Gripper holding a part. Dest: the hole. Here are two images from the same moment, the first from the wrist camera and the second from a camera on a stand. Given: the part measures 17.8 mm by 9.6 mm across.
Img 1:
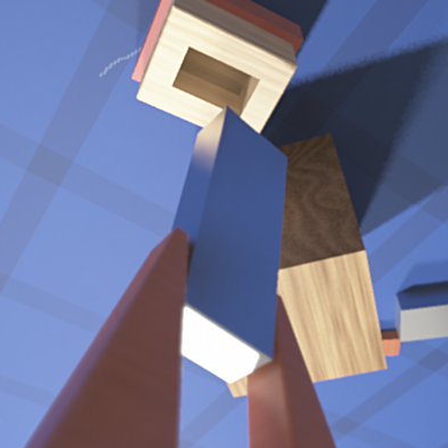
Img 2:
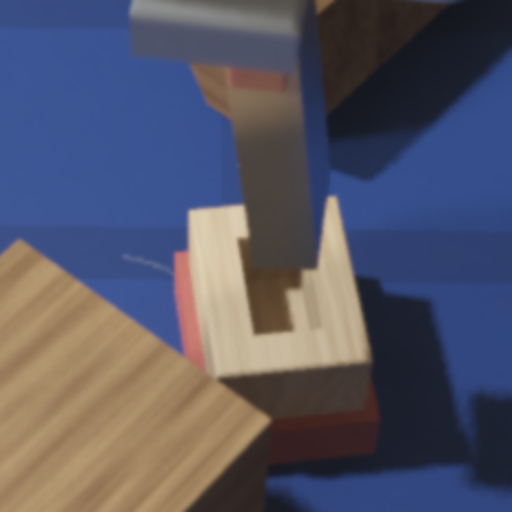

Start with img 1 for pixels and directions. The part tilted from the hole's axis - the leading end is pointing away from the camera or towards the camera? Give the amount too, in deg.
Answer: 4 degrees towards
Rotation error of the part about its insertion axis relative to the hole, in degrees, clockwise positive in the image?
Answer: +16
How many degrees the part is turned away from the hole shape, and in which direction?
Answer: 16° clockwise
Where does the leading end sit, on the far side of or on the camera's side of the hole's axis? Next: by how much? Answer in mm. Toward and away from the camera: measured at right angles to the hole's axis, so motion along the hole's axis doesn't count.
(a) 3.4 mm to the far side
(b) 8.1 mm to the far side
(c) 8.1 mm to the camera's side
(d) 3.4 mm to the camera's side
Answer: a
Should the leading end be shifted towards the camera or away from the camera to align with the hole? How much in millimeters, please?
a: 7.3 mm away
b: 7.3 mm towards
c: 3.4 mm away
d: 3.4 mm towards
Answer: d
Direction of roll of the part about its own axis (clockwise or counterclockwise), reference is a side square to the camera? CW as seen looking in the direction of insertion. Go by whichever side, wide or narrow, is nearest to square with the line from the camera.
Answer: Clockwise
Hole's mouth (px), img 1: [215, 83]
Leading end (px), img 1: [243, 144]
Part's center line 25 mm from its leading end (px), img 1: [230, 217]
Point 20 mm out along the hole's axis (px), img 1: [215, 120]
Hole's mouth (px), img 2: [278, 282]
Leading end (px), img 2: [292, 223]
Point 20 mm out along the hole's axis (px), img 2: [285, 206]
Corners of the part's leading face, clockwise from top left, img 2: [267, 177], [330, 179], [318, 272], [252, 269]
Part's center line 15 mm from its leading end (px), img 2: [284, 154]
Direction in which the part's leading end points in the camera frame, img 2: [0.13, 0.63, 0.77]
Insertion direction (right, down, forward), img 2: [0.00, 0.58, 0.82]
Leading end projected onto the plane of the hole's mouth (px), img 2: [283, 318]
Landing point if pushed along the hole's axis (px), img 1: [239, 95]
